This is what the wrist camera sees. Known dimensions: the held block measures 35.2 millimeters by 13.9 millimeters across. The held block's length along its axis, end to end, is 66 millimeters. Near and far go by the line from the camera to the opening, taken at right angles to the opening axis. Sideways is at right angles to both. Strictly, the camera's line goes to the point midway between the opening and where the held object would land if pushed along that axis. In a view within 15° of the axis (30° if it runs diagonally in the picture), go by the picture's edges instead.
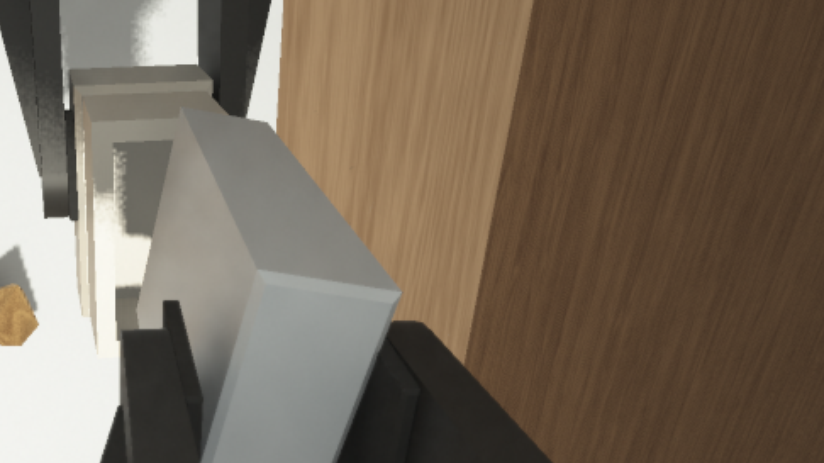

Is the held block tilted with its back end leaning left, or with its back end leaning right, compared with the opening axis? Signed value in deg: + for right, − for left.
-3.3

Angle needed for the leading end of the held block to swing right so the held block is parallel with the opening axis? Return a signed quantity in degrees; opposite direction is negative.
-3.3

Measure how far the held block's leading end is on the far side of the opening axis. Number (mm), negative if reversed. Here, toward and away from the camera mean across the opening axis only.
-4

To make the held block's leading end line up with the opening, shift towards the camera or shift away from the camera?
Away

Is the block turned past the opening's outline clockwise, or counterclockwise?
clockwise

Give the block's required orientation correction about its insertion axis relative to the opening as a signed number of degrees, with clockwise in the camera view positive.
-11.4°

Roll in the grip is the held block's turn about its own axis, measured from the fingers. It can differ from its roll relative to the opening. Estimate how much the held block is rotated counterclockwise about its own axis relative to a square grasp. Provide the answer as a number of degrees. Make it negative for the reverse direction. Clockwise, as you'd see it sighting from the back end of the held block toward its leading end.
-11.4

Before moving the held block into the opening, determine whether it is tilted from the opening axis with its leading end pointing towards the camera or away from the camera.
Away

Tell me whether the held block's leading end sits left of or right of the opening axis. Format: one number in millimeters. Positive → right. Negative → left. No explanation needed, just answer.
8

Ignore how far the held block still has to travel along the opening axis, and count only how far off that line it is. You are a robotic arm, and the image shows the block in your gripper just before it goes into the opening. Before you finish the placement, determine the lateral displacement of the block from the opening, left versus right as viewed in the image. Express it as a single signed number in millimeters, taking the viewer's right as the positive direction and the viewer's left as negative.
+8 mm
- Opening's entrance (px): (158, 245)
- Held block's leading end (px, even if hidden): (197, 219)
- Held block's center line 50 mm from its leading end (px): (251, 367)
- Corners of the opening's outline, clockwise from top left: (112, 142), (207, 138), (199, 335), (116, 340)
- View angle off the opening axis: 23.3°
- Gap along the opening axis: 7 mm
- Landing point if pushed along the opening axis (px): (190, 206)
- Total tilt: 3.7°
